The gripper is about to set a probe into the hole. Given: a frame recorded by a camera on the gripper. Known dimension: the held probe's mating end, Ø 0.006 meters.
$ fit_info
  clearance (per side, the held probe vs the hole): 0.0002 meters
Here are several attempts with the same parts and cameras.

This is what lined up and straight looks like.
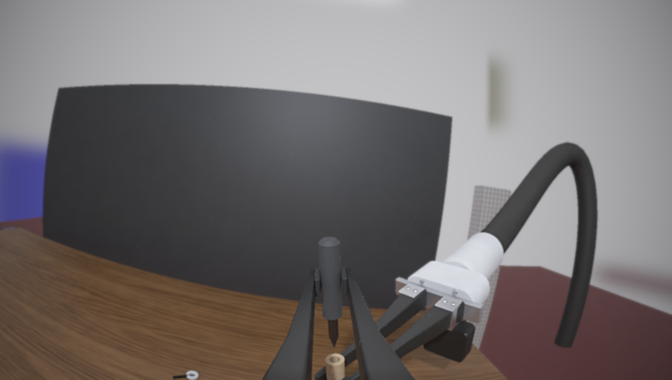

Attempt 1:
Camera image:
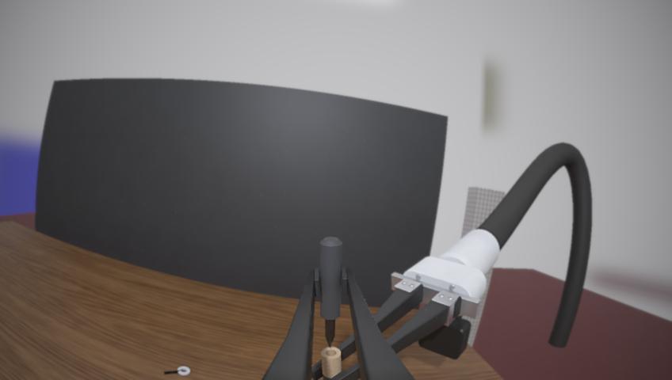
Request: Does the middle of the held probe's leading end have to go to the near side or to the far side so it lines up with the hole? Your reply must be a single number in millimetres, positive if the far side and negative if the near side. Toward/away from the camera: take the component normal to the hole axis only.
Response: -1

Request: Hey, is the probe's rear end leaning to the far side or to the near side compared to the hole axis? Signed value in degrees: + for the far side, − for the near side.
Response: 0

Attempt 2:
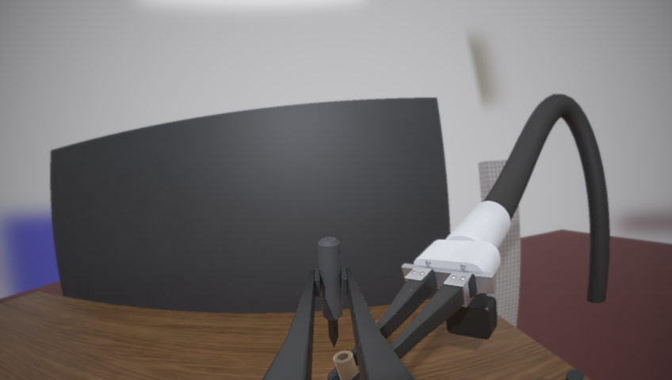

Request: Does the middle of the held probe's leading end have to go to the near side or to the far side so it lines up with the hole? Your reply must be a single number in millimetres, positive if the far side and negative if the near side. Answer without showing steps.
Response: -7

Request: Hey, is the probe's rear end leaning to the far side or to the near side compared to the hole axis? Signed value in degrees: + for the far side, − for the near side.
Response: -4

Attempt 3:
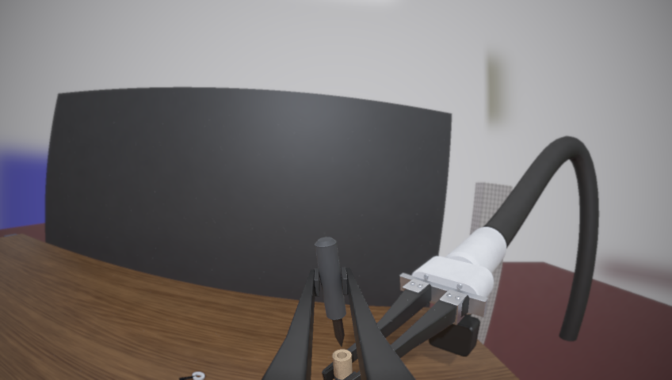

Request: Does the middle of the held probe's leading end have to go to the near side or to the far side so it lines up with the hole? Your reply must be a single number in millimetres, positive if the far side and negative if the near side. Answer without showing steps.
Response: +2

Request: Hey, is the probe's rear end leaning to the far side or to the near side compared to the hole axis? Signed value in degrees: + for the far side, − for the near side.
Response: 0

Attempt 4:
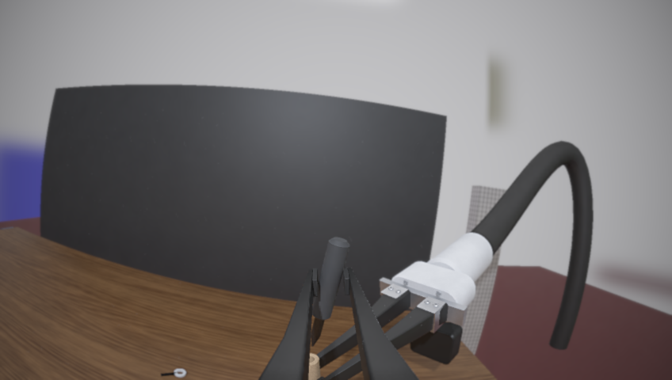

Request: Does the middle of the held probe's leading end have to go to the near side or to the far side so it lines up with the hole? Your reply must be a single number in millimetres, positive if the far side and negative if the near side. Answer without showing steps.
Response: 0

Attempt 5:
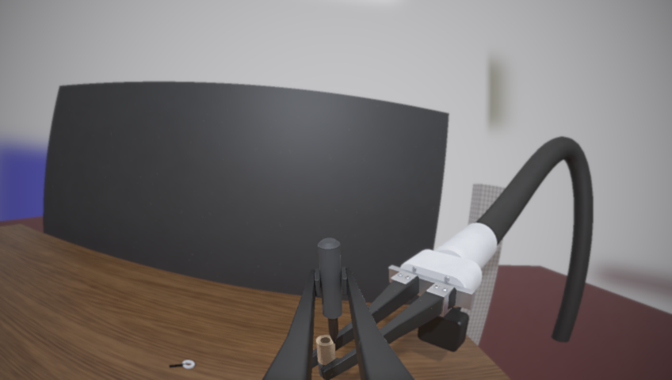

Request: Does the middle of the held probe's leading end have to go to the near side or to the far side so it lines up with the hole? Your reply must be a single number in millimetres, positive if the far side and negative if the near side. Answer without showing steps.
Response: +4

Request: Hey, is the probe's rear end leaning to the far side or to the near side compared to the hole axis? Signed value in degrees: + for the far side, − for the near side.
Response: -5

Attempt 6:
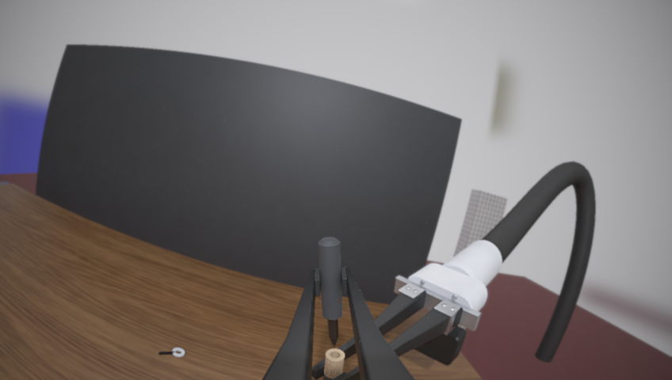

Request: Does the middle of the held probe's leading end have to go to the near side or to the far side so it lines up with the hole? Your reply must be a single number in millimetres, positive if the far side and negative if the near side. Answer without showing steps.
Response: 0

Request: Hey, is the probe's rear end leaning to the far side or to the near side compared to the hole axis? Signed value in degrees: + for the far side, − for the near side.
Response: +2

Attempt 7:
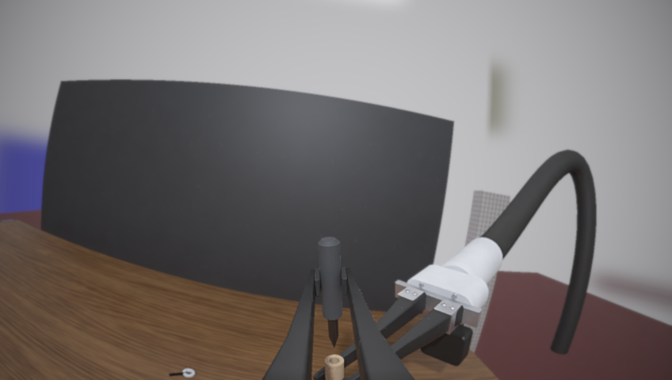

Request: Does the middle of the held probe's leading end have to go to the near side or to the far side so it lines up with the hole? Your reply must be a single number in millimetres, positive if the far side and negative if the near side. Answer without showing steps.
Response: 0

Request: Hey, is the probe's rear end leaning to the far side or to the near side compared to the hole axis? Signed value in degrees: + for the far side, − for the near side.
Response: 0
